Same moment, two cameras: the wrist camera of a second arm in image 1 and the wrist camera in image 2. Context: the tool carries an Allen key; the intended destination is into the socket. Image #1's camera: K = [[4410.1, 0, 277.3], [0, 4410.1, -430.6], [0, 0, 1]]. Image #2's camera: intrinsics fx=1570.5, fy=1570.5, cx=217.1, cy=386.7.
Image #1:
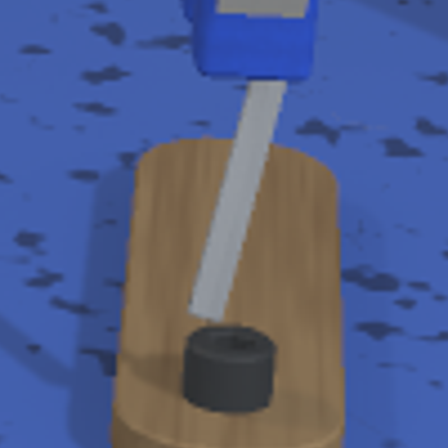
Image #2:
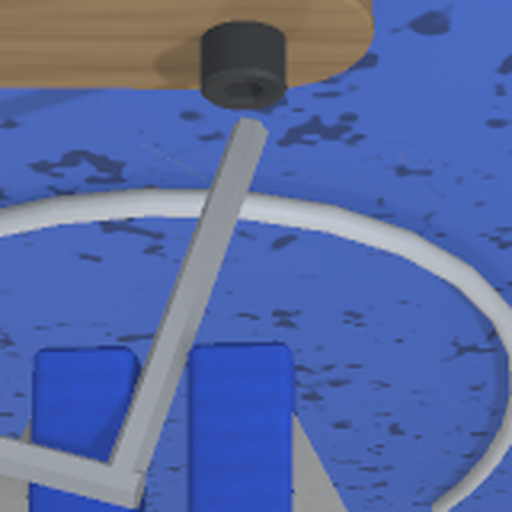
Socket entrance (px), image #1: (231, 339)
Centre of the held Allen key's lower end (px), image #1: (203, 317)
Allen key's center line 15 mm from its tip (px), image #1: (254, 130)
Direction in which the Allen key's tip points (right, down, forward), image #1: [-0.27, 0.96, -0.10]
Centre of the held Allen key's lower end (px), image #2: (251, 127)
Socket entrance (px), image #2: (243, 93)
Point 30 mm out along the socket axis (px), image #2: (245, 448)
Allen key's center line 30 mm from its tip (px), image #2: (136, 439)
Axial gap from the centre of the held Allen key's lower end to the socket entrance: 1.9 mm
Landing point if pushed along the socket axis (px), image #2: (251, 106)
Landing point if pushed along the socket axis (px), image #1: (201, 340)
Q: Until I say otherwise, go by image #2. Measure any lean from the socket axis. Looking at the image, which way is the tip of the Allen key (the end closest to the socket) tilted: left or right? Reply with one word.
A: right
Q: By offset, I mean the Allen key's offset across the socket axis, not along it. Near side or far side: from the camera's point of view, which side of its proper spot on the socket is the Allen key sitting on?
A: Far side
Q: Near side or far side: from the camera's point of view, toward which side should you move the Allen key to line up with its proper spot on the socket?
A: Near side
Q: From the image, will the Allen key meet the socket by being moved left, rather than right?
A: Yes
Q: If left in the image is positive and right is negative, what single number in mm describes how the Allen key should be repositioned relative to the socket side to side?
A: +0.7 mm
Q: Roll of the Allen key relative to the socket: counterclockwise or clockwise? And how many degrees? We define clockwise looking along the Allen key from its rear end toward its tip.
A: Counterclockwise, 5°
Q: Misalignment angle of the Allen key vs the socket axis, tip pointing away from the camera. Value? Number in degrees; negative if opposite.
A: 11
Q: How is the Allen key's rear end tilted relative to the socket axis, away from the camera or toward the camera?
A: Toward
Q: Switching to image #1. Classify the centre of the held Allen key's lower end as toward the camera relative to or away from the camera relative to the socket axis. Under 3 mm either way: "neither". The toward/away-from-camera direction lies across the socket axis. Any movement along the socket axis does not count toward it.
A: neither
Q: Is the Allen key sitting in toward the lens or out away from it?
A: in
